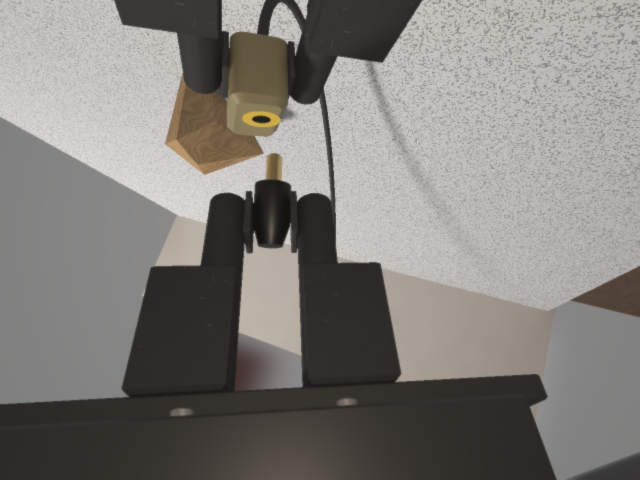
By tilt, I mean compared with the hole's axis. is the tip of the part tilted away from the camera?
yes
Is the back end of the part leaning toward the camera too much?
Yes
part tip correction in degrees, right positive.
-2.8
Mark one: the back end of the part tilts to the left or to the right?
left
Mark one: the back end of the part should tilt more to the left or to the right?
right
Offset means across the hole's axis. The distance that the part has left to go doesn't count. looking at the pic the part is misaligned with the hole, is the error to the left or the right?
to the right
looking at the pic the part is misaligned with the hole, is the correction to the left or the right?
to the left
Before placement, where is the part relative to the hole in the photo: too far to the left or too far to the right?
It's too far to the right.
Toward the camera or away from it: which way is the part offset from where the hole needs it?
Away
